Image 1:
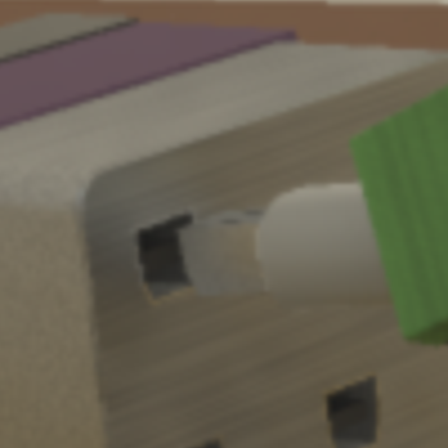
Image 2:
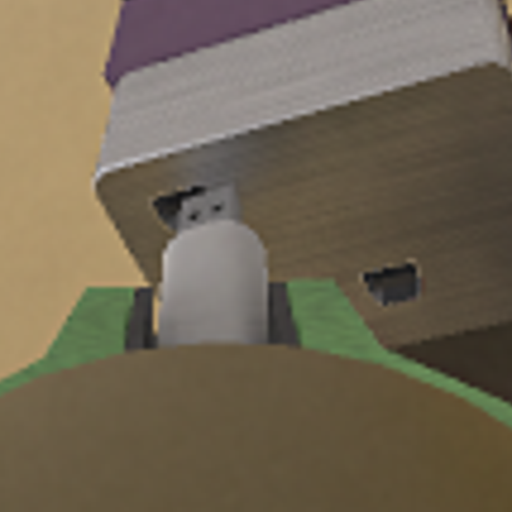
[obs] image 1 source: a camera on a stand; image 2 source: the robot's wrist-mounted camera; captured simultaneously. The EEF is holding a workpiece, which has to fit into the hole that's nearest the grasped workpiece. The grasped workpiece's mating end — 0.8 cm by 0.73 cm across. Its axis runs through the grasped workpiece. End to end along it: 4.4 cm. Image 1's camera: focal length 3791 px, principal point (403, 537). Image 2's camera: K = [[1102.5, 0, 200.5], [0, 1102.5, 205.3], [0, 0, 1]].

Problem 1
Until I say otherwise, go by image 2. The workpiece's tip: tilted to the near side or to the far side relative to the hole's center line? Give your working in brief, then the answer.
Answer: Tip at (215, 211)
20 mm back along its center line: (213, 291)
If it were straight, that would be at (205, 306)
The difference has a component of 15.0 px to the near side
At about 5.3 px/mm, that's 15.0 / 5.3 = 2.8 mm
Its back end leans asin(2.8 / 20) = 8° that way, so its tip points to the far side
So: Far side
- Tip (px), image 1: (206, 254)
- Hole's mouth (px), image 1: (168, 257)
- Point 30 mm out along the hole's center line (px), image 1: (390, 280)
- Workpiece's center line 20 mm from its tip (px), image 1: (361, 244)
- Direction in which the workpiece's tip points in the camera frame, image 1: [-0.81, 0.01, 0.59]
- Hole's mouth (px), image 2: (185, 210)
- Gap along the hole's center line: 0.9 mm
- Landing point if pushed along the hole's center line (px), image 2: (215, 207)
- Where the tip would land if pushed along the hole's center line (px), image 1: (199, 254)
